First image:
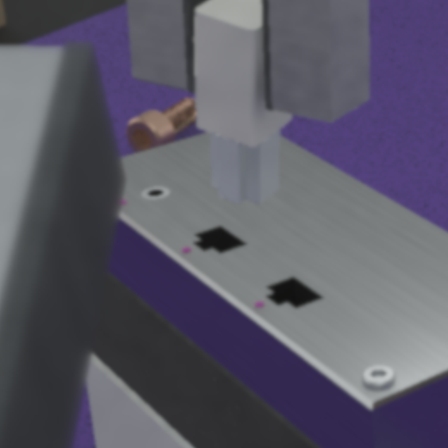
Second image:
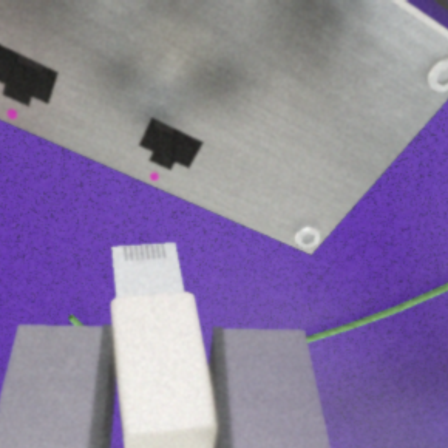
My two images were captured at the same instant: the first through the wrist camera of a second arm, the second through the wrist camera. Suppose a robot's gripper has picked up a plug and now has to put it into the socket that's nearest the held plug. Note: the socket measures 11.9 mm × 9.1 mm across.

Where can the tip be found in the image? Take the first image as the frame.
[245, 188]
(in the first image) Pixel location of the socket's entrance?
[294, 292]
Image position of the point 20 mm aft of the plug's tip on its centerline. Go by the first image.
[244, 101]
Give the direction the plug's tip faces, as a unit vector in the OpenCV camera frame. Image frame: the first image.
[-0.09, 0.84, 0.54]
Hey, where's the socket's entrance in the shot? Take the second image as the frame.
[171, 144]
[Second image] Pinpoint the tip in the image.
[143, 256]
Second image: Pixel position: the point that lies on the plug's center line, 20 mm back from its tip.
[155, 341]
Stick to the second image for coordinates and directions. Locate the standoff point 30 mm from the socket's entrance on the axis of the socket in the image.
[167, 236]
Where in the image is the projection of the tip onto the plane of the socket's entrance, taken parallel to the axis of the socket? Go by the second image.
[150, 176]
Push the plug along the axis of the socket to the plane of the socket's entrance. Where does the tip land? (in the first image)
[255, 304]
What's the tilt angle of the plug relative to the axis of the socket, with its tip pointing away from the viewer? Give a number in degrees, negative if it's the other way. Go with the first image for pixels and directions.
9.0
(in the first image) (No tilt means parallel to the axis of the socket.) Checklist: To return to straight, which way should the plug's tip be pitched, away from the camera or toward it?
The tip should be pitched 9.0° toward the camera.
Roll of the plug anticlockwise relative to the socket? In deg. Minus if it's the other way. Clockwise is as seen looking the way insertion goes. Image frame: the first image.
24.4
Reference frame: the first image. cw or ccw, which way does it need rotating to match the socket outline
cw
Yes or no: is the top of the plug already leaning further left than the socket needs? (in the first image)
no
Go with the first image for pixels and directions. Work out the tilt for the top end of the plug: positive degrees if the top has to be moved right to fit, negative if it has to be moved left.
-4.0°
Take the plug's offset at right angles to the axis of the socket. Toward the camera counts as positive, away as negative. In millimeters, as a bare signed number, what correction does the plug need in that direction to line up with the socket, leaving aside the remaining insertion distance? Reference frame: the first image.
-3.7
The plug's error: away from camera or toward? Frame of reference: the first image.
Toward the camera.
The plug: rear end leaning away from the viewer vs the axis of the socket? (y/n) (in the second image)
Yes
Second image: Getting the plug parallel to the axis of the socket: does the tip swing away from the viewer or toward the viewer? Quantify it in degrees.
Away, 4.4°
